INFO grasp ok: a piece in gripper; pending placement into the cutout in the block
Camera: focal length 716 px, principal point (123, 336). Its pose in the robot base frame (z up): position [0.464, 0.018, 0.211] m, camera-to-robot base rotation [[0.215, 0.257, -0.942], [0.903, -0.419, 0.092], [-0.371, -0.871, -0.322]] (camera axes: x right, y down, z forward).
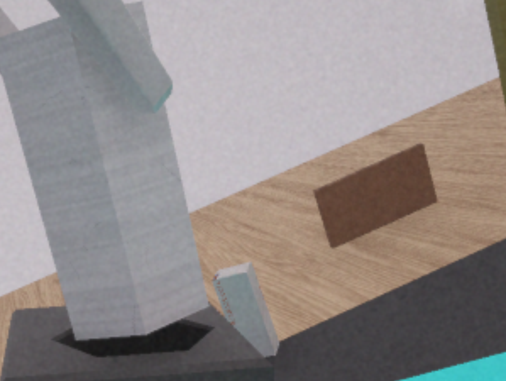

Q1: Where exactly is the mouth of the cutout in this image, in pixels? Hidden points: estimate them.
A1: (133, 333)
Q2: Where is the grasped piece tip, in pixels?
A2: (139, 313)
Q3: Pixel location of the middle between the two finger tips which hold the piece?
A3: (108, 110)
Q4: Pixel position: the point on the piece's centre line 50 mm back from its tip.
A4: (79, 75)
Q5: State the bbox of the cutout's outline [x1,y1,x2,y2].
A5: [59, 314, 208, 355]
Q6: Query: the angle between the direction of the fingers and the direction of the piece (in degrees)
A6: 31.8°
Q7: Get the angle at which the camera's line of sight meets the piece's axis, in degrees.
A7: 74.6°
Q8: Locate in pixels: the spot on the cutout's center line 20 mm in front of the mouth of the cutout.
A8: (129, 240)
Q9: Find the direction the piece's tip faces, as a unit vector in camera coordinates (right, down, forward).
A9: [0.24, 0.93, 0.29]
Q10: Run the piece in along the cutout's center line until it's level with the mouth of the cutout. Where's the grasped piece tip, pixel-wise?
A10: (139, 329)
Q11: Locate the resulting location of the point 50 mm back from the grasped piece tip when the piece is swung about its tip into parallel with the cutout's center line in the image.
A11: (129, 68)
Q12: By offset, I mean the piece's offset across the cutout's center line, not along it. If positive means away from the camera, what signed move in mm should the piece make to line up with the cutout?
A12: -2.6 mm
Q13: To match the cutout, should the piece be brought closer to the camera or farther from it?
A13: Closer
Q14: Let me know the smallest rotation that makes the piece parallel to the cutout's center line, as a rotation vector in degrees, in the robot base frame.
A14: [-11, 1, 0]
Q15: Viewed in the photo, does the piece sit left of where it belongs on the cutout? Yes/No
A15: No
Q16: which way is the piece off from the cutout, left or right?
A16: right
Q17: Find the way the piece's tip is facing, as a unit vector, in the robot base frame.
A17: [0.01, -0.14, -0.99]
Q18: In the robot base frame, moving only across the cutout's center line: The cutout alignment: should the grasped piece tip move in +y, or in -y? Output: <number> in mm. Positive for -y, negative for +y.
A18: 1.8
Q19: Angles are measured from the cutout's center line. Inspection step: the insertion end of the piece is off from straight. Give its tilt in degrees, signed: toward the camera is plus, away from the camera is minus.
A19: -1.8°
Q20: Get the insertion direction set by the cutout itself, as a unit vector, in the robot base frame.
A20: [0.00, -0.34, -0.94]
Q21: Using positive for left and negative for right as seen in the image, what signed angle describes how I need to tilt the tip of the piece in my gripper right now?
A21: 11.2°
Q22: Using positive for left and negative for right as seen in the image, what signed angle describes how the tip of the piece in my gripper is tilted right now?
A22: -11.2°
